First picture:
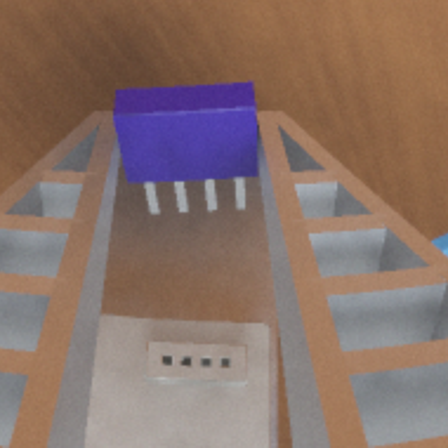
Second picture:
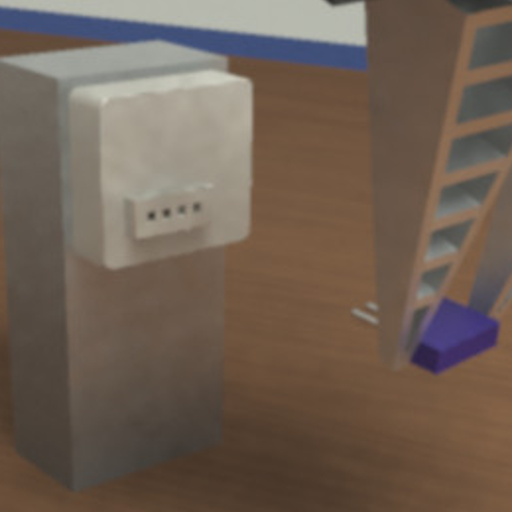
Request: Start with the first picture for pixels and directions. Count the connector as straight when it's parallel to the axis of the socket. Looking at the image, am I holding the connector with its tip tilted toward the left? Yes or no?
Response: No

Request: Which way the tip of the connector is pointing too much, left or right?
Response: It points too much to the right.

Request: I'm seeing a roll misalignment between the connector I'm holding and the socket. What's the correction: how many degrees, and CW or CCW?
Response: 3° CW

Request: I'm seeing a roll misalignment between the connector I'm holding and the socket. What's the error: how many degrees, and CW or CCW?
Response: 3° CCW

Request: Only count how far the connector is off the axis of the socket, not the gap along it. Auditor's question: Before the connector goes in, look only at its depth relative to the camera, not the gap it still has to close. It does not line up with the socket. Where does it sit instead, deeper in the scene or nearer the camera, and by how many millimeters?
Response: Deeper in the scene, 2.8 mm

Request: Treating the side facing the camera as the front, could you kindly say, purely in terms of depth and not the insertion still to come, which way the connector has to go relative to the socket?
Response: Toward the front

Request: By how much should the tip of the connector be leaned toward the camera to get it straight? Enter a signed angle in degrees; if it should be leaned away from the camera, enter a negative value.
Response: -6°

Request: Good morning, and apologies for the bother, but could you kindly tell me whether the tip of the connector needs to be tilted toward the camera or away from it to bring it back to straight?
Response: Away

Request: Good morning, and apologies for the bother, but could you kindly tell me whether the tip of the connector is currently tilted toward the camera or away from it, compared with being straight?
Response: Toward
